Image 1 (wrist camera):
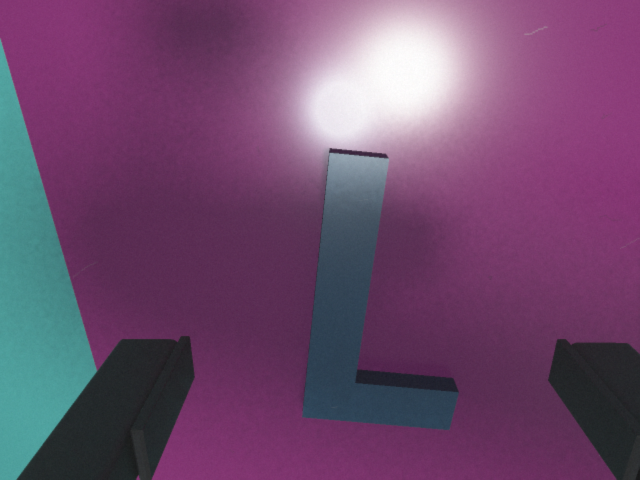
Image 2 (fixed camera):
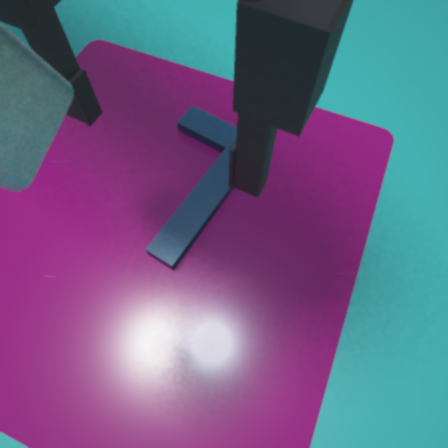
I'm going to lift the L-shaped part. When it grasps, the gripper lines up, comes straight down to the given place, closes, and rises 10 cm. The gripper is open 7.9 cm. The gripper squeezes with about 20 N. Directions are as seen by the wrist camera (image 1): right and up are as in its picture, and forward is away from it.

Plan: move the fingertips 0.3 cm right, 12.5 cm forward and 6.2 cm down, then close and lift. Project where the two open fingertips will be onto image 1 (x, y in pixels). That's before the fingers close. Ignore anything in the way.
(269, 415) and (429, 417)

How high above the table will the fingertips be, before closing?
0.9 cm

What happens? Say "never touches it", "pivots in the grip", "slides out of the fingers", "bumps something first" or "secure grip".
bumps something first

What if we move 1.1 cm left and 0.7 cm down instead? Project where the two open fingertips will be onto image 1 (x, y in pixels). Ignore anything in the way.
(145, 386) and (502, 390)

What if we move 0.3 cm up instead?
(193, 343) and (551, 346)

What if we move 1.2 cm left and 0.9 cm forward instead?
(154, 346) and (482, 349)

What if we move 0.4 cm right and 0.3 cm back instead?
(209, 358) and (577, 361)
